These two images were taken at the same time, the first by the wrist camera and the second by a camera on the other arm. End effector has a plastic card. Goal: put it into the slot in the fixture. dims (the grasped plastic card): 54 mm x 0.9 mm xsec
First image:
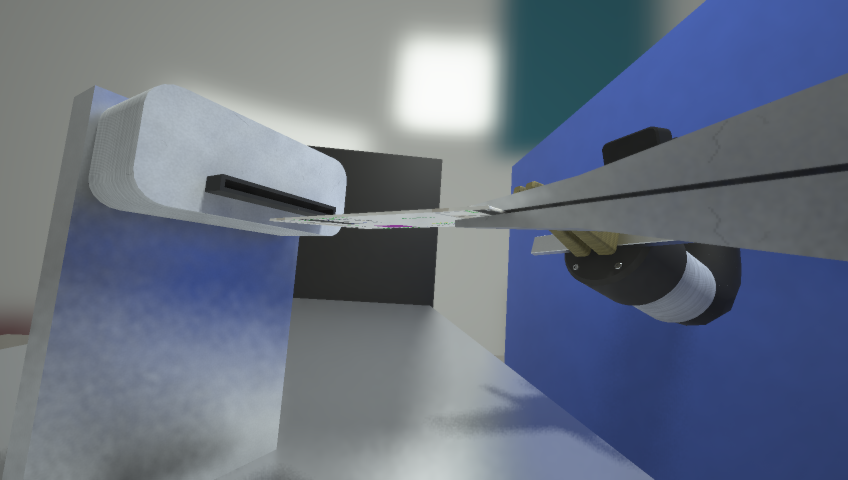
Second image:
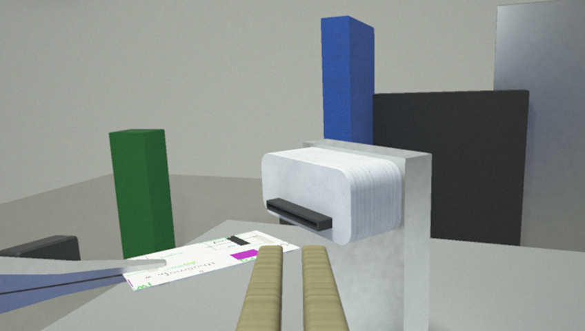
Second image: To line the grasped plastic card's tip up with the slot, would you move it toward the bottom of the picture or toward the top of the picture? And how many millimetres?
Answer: up, 12.3 mm
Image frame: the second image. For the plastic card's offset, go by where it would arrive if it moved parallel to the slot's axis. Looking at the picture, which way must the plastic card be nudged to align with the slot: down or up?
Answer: Up
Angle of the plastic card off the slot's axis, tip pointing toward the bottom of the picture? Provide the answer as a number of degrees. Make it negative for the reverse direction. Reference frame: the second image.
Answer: 1
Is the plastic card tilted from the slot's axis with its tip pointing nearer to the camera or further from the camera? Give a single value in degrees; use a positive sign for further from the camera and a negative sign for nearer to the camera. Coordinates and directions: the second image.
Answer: -2
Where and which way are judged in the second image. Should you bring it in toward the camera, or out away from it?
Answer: Out away from it
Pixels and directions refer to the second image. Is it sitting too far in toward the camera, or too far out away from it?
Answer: Too far in toward the camera
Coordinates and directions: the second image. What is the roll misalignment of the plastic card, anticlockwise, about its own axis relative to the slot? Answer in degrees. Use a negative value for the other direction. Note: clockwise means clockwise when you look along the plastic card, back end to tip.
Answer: 6
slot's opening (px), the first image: [288, 200]
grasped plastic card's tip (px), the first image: [325, 224]
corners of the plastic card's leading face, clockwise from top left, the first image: [272, 218], [364, 226], [364, 228], [272, 221]
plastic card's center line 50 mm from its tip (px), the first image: [421, 220]
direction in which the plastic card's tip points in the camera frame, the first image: [-0.85, 0.00, 0.52]
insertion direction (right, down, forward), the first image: [-0.87, -0.01, 0.49]
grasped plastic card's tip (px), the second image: [276, 239]
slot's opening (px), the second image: [290, 214]
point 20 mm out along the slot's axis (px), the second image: [261, 221]
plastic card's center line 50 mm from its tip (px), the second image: [194, 258]
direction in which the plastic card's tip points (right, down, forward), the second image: [0.86, -0.13, 0.50]
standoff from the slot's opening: 15.4 mm
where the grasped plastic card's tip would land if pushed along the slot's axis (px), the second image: [298, 233]
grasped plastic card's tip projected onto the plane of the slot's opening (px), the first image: [301, 225]
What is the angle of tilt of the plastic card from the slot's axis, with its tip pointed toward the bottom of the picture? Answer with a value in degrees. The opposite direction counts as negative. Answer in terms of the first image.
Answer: 1
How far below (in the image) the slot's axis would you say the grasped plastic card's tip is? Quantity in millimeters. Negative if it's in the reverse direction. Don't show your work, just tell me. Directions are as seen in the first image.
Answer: 11.6
